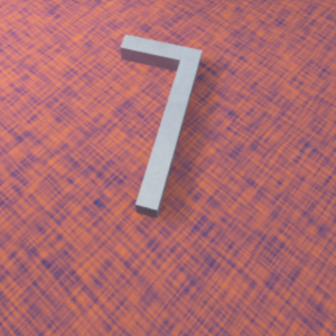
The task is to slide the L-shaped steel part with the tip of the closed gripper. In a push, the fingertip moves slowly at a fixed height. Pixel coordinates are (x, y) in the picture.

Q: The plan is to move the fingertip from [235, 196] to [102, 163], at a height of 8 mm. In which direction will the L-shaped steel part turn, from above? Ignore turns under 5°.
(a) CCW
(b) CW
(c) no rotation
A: b
